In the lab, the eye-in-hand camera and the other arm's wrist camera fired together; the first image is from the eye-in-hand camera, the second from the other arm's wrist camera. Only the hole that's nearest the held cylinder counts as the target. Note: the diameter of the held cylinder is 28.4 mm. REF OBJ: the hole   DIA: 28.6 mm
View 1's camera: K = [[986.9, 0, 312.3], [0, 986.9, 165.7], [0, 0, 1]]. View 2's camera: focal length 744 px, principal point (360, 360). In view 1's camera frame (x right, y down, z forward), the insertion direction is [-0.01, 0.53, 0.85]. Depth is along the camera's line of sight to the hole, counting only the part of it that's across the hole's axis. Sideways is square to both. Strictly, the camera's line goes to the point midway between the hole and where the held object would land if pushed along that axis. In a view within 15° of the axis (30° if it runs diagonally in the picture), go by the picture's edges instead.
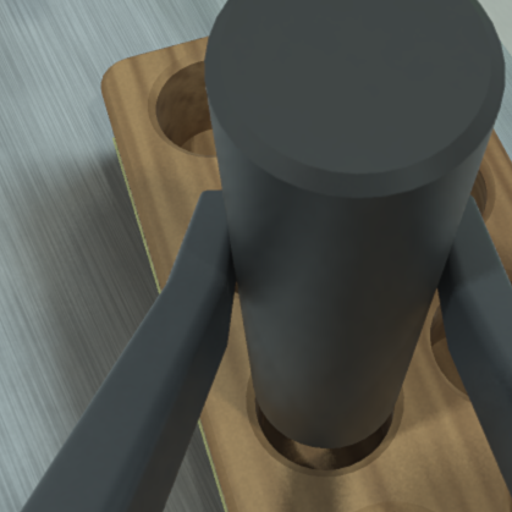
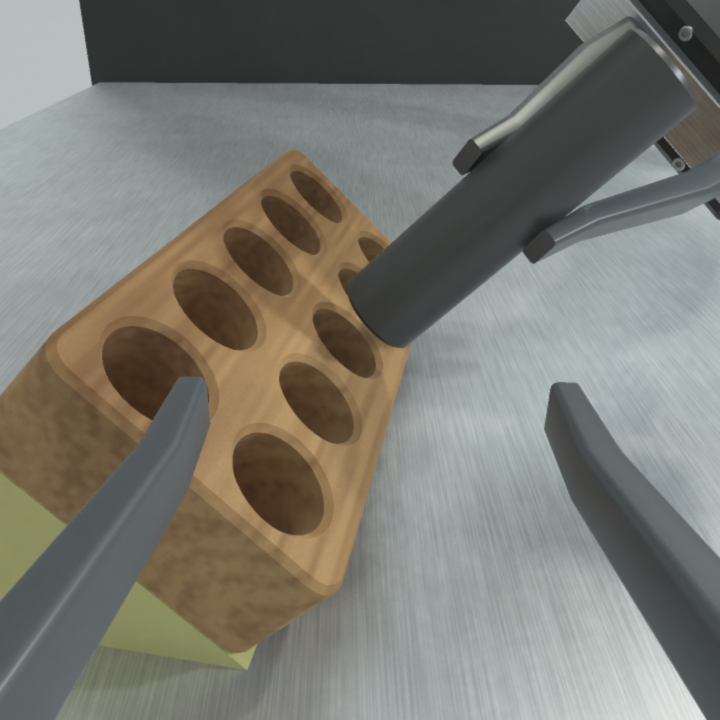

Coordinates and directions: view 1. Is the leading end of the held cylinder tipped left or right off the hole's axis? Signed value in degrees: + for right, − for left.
0

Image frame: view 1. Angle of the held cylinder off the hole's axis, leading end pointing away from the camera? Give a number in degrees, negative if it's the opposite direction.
4

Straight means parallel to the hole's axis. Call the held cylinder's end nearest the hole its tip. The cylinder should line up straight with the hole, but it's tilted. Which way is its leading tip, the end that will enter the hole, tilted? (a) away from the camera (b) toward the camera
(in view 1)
a
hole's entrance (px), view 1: (325, 396)
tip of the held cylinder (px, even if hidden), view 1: (326, 374)
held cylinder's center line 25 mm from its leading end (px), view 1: (330, 334)
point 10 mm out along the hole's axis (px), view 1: (326, 379)
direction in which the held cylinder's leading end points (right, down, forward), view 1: [-0.01, 0.46, 0.89]
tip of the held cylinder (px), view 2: (374, 316)
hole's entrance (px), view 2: (348, 339)
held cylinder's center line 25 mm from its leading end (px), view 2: (432, 267)
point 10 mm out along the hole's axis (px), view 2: (369, 321)
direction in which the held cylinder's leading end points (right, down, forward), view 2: [-0.71, 0.59, 0.38]
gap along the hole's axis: 12.7 mm
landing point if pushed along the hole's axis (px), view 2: (348, 339)
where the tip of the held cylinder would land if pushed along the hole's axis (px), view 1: (325, 396)
